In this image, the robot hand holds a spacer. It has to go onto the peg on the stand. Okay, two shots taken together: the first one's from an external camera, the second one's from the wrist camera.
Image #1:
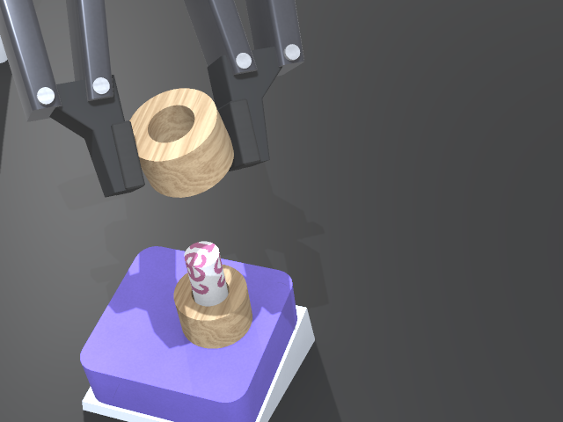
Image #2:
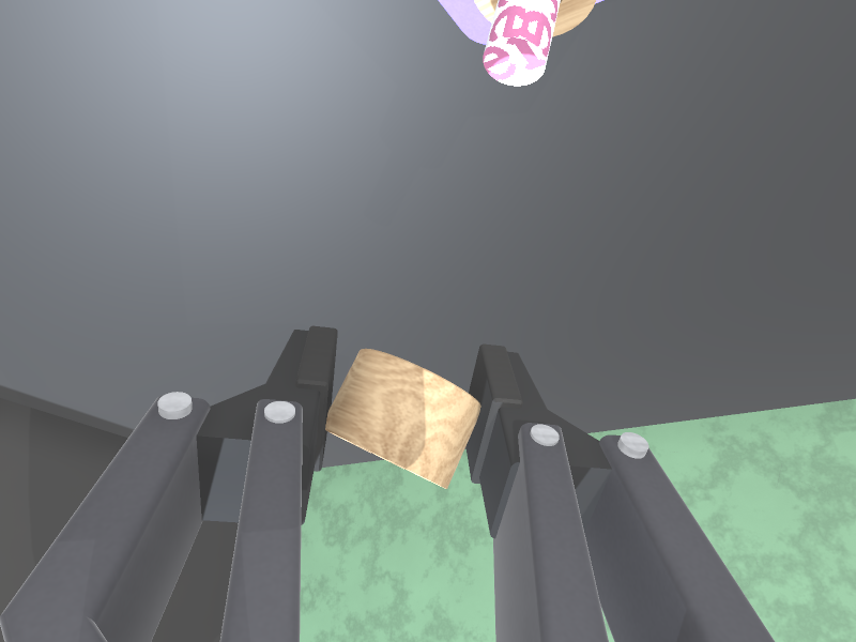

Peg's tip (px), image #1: [201, 254]
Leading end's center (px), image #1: [190, 161]
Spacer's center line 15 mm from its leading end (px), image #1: [173, 127]
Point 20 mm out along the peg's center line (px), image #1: [192, 214]
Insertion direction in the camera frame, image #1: [0.11, 0.70, 0.71]
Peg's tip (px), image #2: [513, 62]
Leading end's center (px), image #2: [420, 379]
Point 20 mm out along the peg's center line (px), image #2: [492, 148]
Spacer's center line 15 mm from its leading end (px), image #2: [387, 449]
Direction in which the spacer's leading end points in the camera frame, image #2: [0.42, -0.87, 0.26]
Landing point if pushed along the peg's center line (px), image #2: [485, 125]
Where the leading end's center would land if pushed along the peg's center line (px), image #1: [220, 296]
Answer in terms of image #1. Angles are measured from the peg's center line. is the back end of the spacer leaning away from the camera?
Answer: no
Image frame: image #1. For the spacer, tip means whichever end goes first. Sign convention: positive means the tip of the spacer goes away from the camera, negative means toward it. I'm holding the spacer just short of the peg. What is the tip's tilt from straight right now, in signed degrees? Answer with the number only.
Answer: 5
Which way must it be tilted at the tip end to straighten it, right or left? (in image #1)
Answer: left
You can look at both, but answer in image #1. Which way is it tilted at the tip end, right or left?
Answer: right
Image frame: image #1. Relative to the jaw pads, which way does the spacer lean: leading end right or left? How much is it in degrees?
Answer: Right, 21°
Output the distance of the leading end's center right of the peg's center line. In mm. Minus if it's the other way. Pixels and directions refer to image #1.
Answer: 3.1
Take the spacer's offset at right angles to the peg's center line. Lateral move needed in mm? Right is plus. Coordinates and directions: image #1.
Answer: -3.1 mm
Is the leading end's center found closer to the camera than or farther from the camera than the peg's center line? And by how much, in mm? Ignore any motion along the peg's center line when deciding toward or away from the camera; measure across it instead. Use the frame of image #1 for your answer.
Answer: Closer, 20.6 mm
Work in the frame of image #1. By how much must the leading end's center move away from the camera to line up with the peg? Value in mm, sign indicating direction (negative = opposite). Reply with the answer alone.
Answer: 20.6
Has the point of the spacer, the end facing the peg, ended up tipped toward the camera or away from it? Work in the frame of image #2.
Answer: Toward the camera
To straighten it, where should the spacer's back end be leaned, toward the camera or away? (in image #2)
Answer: It should be leaned toward the camera.
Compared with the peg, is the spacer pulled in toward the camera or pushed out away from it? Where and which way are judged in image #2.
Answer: Pushed out
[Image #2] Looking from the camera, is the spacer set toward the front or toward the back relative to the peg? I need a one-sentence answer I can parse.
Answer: It is set toward the back.
